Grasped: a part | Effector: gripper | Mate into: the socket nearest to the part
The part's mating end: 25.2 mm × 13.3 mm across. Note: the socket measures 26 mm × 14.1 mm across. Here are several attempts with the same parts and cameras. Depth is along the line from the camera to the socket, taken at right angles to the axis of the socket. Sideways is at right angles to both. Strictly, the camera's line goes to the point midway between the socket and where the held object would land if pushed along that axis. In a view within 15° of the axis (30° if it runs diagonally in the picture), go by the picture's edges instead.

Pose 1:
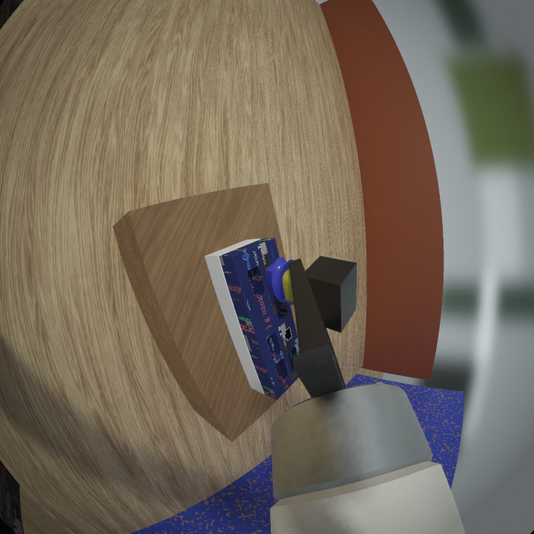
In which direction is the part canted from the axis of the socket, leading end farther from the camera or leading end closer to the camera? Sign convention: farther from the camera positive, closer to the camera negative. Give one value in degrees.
-5

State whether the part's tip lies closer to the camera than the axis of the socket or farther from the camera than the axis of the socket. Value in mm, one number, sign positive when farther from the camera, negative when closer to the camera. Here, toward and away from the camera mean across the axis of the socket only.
+0.7

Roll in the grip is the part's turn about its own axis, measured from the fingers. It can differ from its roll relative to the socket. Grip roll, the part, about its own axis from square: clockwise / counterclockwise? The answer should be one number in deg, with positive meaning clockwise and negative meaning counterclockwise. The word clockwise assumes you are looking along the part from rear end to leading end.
+5

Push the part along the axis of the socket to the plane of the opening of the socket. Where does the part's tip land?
(258, 276)

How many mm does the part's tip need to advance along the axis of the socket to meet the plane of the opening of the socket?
17.2 mm

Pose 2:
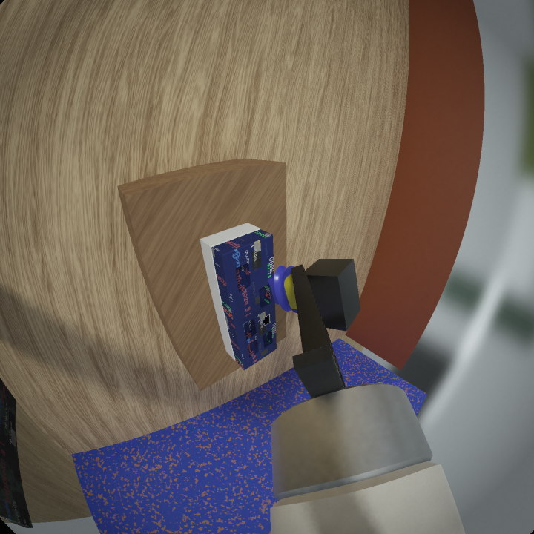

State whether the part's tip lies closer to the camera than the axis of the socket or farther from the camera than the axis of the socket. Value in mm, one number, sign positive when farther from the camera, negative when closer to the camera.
+7.8

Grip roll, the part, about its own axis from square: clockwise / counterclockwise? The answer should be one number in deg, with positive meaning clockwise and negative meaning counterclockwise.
+10

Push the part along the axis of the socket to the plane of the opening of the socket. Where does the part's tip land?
(254, 273)

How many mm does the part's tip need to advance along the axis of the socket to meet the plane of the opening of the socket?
30.6 mm

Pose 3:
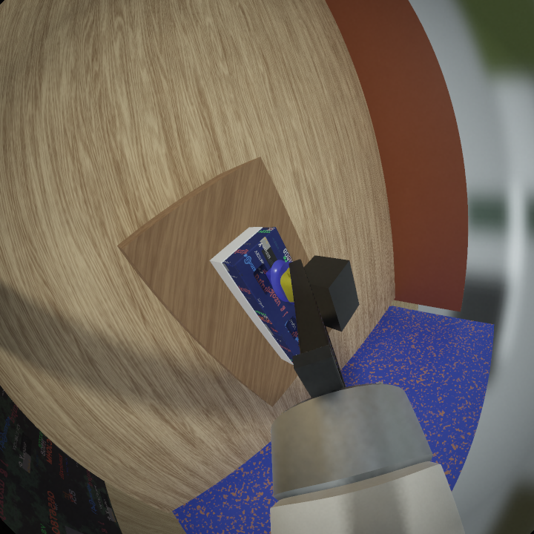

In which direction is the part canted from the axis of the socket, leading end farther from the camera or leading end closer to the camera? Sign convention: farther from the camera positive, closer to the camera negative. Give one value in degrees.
-2

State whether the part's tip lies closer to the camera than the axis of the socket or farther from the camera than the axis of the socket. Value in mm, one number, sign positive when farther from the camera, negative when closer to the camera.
+0.9

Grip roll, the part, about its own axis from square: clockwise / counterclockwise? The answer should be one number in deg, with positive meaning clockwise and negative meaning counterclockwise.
-3

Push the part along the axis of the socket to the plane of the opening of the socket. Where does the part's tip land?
(266, 277)

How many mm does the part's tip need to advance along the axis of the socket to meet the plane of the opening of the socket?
11.7 mm

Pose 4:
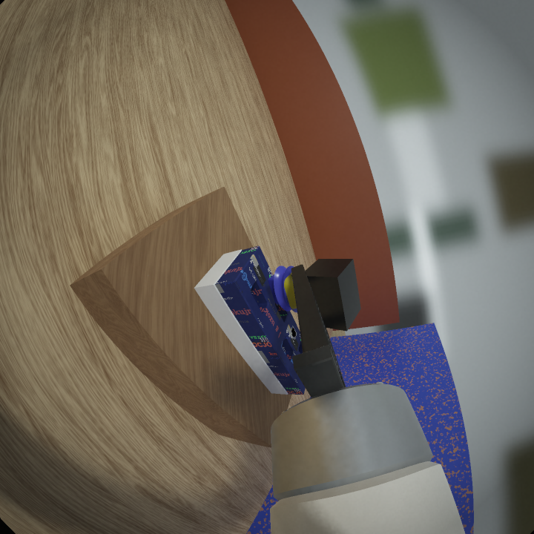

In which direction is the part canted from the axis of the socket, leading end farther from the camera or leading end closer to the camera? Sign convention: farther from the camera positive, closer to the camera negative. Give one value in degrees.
+16

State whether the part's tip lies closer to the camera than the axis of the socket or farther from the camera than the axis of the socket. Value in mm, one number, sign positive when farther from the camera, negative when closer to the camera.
+8.5

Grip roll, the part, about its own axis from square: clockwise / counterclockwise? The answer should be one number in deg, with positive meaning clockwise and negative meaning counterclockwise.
+9

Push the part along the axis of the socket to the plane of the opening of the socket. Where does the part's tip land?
(264, 289)

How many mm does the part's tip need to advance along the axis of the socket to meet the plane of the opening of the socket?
11.9 mm

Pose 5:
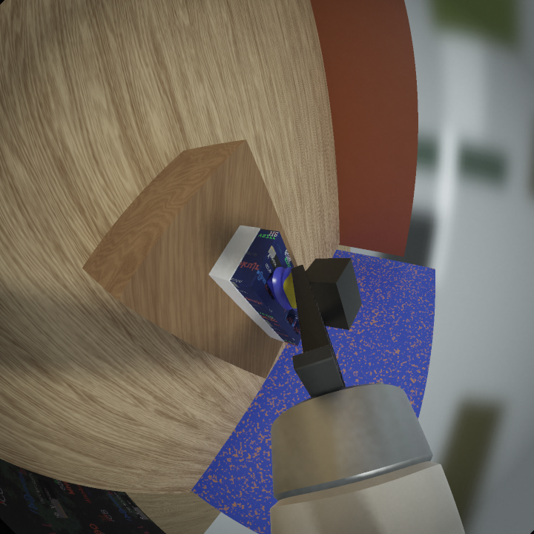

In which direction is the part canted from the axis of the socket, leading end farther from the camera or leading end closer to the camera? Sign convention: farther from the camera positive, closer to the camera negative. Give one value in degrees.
+16

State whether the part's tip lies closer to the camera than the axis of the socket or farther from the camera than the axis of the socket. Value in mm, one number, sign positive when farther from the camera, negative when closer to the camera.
-2.0

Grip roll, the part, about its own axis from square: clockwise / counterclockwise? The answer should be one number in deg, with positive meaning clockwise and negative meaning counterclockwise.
0

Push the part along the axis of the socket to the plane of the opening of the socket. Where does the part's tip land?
(271, 286)

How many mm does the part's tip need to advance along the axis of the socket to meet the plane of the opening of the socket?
4.2 mm
